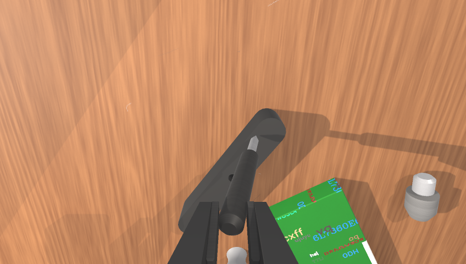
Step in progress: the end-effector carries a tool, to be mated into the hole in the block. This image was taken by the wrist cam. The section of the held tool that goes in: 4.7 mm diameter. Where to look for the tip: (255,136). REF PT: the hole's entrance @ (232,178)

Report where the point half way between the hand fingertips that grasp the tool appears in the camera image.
(233,210)

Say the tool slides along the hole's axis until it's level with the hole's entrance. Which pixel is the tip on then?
(255,135)

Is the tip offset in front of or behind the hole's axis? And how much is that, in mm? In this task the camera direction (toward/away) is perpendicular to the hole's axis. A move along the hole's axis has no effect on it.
in front, 29 mm

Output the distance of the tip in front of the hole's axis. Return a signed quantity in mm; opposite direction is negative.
29

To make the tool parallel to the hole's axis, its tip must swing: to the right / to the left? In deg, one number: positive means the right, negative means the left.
-11

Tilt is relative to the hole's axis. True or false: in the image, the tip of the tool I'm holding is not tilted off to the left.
True

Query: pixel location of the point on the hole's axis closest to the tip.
(232,179)

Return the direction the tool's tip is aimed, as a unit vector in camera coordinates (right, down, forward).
[0.20, -0.37, 0.91]

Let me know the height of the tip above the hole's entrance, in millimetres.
2 mm

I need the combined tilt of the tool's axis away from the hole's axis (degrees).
11°
